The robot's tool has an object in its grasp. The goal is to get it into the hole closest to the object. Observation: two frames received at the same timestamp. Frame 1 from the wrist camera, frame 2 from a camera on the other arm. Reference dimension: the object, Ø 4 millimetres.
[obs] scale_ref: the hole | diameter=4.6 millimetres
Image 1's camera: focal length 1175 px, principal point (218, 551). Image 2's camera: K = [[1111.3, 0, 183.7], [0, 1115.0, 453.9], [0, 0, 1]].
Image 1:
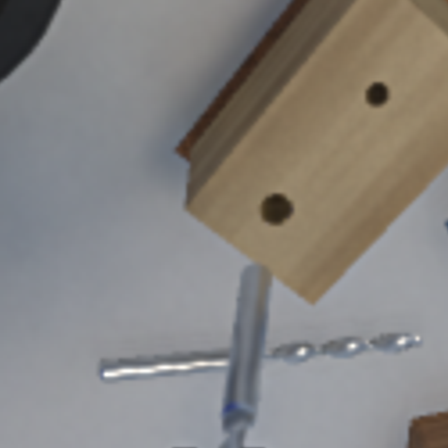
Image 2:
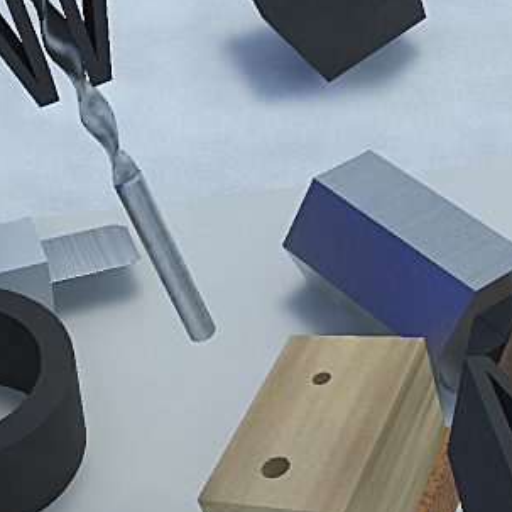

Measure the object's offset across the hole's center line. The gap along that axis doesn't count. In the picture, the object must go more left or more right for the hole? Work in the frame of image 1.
More right
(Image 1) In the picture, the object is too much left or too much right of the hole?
Too much left
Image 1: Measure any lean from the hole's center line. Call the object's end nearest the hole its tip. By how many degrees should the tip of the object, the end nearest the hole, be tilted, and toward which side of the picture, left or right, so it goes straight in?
4° to the left
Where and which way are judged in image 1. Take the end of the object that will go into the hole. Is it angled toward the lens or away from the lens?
Toward the lens
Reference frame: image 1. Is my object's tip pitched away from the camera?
No.
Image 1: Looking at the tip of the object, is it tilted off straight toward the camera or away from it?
Toward
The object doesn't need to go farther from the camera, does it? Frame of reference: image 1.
Yes, it does.
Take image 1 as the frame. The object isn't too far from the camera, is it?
No, it isn't.
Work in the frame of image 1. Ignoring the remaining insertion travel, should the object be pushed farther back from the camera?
Yes.
